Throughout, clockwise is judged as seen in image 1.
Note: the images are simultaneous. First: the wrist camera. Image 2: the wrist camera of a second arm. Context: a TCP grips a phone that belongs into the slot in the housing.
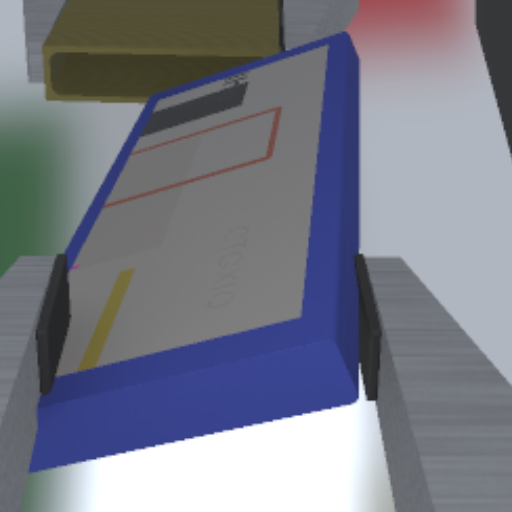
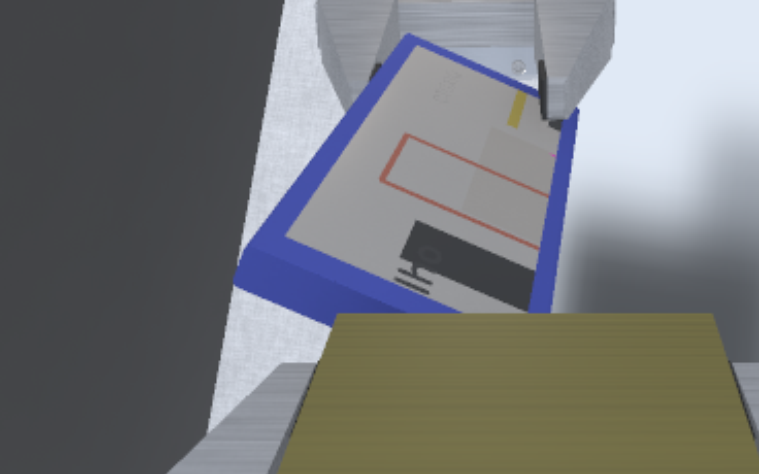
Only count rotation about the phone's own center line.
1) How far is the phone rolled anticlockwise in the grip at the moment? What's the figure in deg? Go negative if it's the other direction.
+23
